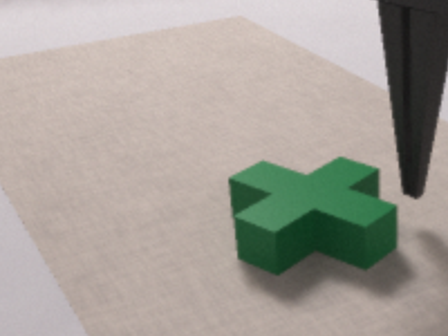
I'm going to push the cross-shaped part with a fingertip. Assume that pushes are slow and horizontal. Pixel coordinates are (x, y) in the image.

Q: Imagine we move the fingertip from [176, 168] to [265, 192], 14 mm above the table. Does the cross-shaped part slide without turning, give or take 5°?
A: Yes
